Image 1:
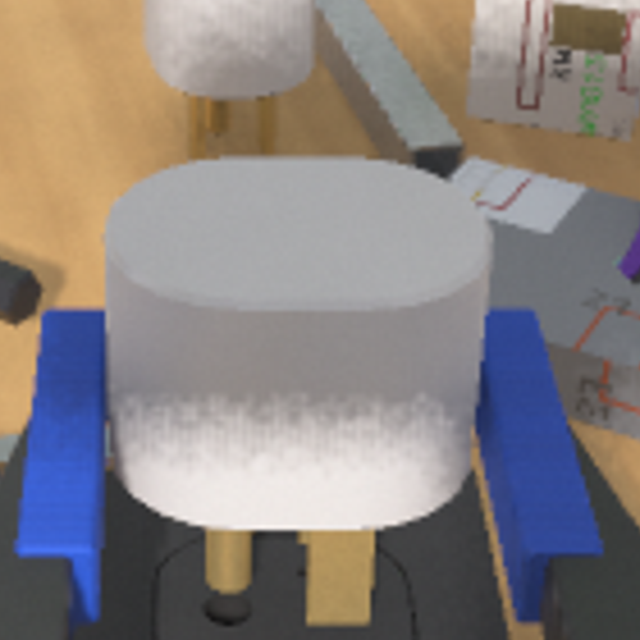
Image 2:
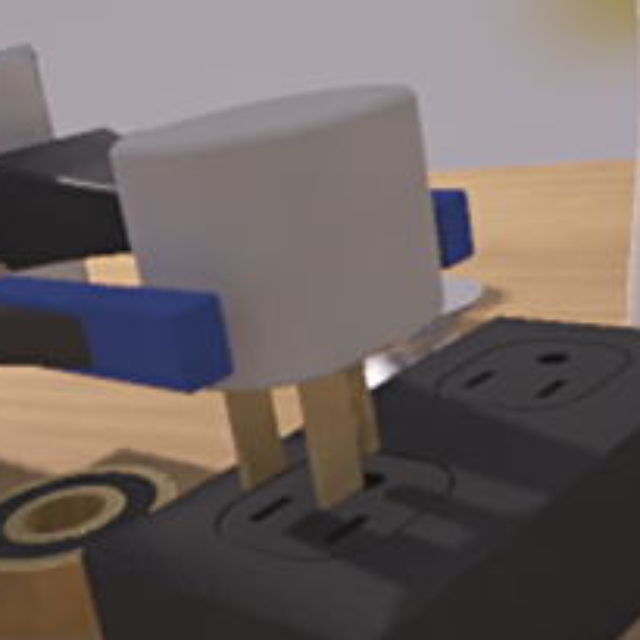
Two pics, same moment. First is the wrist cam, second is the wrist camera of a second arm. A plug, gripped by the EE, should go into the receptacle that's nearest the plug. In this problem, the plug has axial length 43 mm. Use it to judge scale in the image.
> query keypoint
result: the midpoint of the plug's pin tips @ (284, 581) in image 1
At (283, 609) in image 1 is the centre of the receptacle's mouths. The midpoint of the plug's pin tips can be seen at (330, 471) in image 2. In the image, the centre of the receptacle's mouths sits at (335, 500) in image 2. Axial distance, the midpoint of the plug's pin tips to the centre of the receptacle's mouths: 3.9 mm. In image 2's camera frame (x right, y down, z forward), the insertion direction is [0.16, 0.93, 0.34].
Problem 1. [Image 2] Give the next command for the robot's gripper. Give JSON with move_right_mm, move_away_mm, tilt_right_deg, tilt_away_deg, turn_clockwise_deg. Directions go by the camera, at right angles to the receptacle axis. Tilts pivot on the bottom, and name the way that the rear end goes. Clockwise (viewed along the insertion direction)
{"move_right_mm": 0.0, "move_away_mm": 0.0, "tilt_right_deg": 0, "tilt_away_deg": 0, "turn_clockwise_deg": 0}
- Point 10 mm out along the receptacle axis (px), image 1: (286, 536)
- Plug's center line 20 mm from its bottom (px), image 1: (290, 427)
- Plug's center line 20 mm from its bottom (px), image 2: (302, 316)
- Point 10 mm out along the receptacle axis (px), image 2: (322, 426)
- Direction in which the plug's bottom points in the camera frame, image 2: [0.16, 0.93, 0.34]
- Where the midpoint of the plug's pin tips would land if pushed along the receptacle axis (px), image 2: (335, 500)
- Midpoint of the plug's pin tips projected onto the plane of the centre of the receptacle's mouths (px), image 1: (283, 609)
